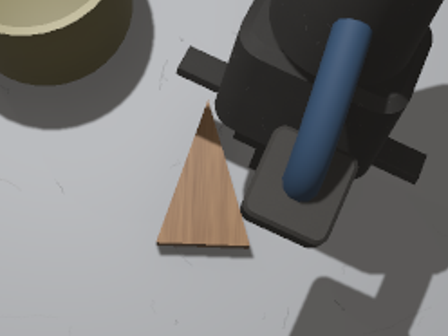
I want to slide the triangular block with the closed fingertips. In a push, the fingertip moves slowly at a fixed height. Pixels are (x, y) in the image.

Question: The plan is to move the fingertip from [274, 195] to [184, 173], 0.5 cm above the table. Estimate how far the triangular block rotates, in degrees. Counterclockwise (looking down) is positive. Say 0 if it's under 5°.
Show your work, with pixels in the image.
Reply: In the image, it goes mostly left.
The center of mass is at [204, 196].
The push's line passes above the center of mass.
Pushing left, above the center of mass, turns it counterclockwise.
Answer: 45
